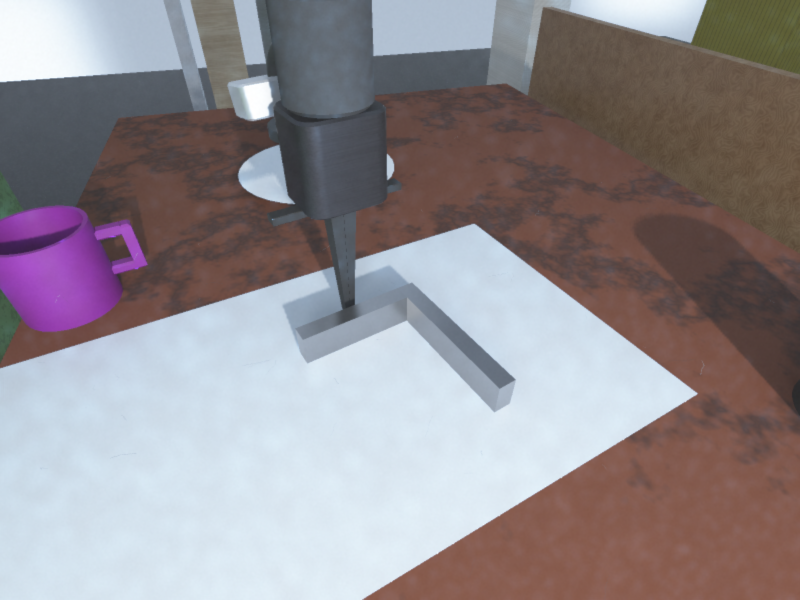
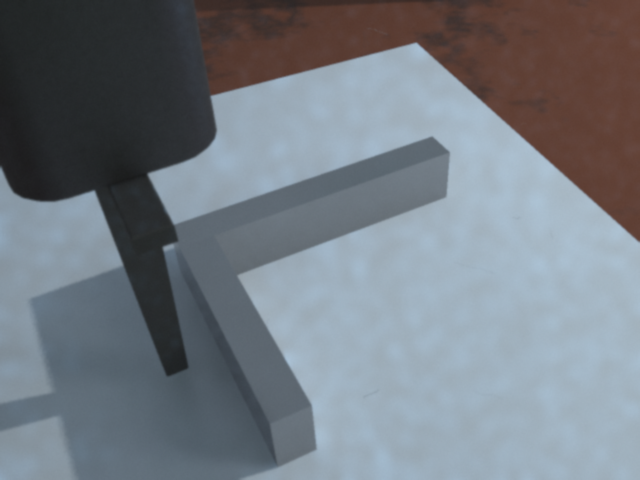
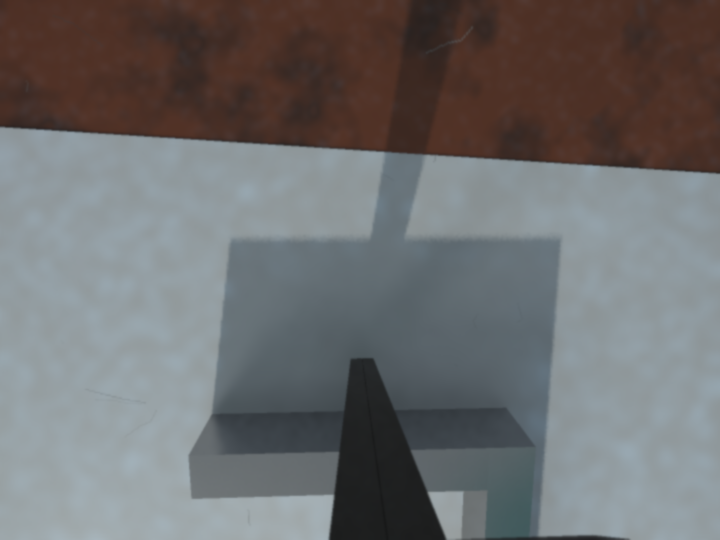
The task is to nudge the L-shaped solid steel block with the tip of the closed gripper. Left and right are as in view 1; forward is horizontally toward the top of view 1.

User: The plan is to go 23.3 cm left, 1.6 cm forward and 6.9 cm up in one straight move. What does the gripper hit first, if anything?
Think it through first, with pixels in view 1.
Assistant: Path of the gripper's tip: (348, 310) to (51, 233)
Height above the table: 0.5 cm to 7.4 cm
After 21.4 cm, a finger hits the mug at (78, 231).
Answer: The mug
